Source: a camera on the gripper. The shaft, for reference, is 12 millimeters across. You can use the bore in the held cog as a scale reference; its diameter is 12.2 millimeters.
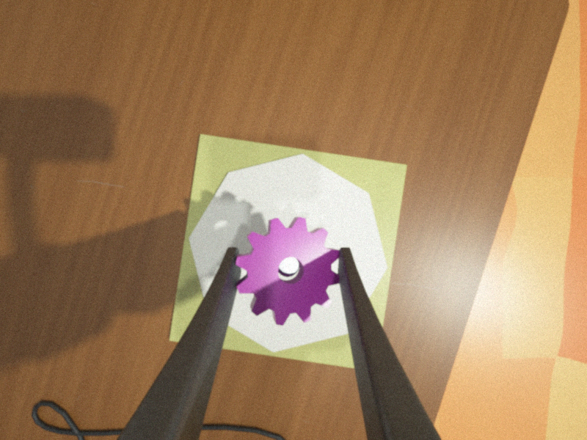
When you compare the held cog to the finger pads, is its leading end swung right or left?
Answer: left
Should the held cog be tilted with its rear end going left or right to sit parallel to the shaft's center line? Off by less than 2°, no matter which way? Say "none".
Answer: left
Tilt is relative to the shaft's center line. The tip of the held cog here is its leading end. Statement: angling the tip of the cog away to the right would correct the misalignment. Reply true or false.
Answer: true
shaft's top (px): (287, 265)
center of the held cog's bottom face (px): (287, 267)
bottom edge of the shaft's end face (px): (287, 277)
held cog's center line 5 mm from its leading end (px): (289, 269)
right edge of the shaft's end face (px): (299, 265)
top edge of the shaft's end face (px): (287, 254)
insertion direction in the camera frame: [0.00, 0.00, 1.00]
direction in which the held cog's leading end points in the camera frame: [-0.23, 0.00, 0.97]
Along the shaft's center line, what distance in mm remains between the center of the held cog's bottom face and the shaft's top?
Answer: Hard to tell when looking along the axis: about 2 to 19 mm. A look from the side would settle it.
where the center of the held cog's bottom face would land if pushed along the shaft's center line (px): (287, 265)
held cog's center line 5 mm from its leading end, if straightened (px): (286, 269)
